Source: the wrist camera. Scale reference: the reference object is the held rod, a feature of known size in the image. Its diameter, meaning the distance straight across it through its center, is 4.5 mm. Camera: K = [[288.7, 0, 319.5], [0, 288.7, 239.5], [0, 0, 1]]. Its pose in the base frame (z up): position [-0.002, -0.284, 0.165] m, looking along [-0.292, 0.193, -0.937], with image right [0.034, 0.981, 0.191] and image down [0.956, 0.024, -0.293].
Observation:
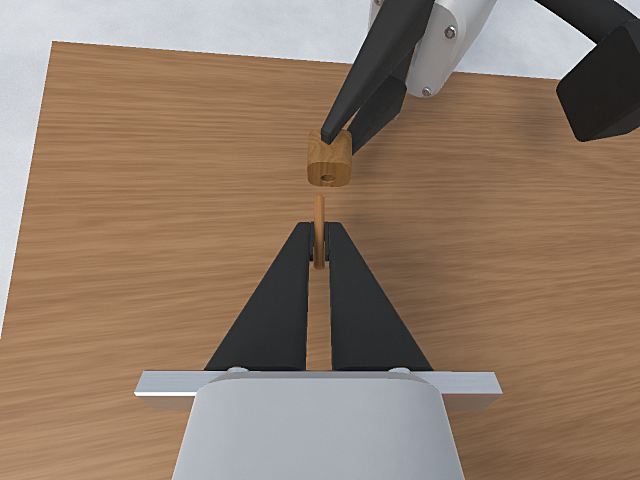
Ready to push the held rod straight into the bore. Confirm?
Not yet. Shift the held rod 3 mm to the right. Then guide it straight in.
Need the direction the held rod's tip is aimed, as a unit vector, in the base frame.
[-1.00, 0.04, -0.04]
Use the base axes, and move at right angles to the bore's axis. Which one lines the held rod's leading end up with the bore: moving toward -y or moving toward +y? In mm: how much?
3 mm +y
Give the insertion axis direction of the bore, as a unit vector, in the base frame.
[-1.00, 0.07, -0.01]
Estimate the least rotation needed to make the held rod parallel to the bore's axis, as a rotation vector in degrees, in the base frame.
[0, 1, -1]
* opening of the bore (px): (327, 178)
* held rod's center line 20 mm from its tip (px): (319, 240)
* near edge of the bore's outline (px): (328, 175)
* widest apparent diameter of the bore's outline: 13 px
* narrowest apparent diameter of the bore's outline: 7 px
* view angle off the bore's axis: 59°
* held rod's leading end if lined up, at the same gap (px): (327, 197)
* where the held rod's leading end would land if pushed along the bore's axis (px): (320, 178)
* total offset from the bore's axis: 3 mm
